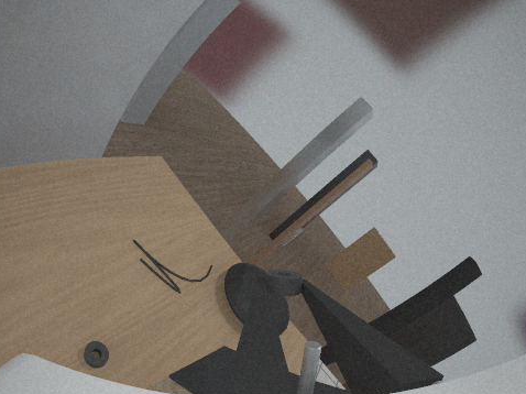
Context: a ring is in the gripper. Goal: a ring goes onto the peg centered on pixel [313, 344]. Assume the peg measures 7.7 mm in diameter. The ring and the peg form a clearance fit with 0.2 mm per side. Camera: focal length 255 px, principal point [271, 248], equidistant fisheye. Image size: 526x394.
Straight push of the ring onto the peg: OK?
No. Shift the ring 18.5 mm to the right and 40.0 mm toward the viewer. Then slide it straight on.
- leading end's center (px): [282, 290]
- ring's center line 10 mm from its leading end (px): [284, 274]
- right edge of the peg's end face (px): [320, 345]
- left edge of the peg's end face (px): [305, 344]
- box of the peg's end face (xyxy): [305, 341, 320, 348]
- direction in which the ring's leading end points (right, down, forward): [-0.07, 0.99, 0.14]
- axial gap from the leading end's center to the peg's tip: 11.8 mm
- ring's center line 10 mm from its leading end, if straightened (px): [284, 274]
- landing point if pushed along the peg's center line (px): [281, 309]
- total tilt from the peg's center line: 0.4°
